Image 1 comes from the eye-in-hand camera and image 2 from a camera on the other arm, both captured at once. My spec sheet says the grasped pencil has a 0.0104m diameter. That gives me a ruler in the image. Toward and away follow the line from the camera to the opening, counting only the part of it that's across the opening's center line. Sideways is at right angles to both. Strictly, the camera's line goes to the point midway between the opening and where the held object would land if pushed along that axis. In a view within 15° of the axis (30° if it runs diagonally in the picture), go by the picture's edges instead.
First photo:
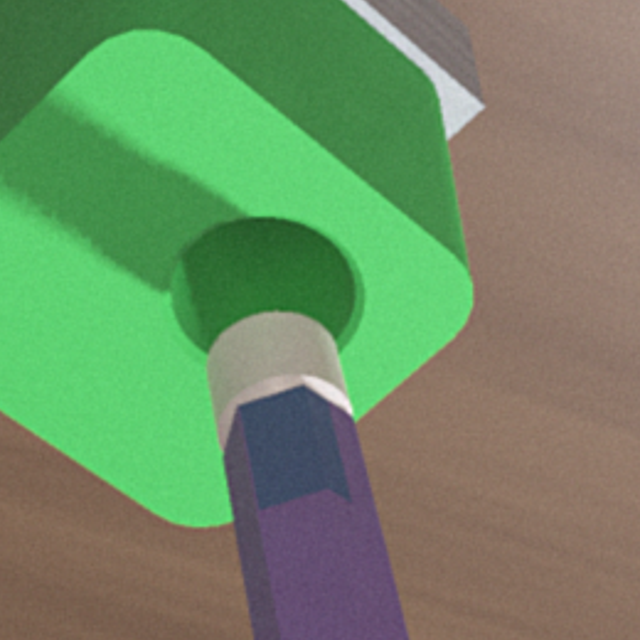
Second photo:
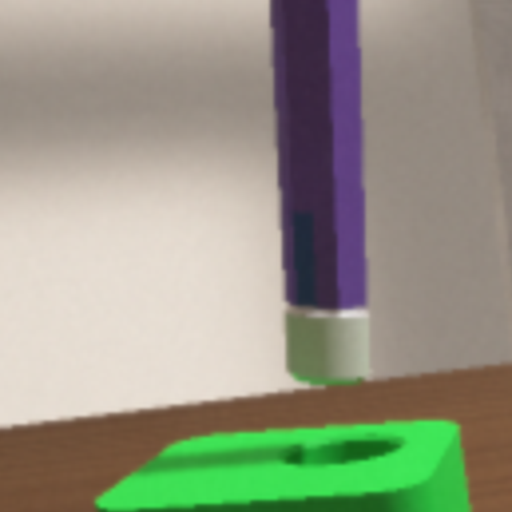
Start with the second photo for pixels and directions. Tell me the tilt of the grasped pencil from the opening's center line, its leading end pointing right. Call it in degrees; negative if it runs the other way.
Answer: -8

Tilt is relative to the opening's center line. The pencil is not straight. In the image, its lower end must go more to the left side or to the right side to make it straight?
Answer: right

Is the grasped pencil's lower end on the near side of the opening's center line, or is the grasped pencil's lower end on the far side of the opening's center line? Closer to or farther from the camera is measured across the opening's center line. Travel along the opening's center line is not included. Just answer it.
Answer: far side
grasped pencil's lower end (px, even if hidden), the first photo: [270, 356]
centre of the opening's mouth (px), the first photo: [263, 300]
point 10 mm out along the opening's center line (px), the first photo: [265, 370]
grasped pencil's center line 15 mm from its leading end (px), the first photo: [297, 483]
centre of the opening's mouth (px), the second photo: [341, 449]
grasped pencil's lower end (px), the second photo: [329, 379]
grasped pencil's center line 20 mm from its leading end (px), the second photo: [322, 222]
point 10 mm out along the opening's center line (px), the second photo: [328, 374]
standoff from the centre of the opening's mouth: 9.2 mm
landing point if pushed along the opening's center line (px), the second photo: [341, 447]
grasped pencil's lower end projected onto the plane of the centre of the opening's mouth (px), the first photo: [268, 292]
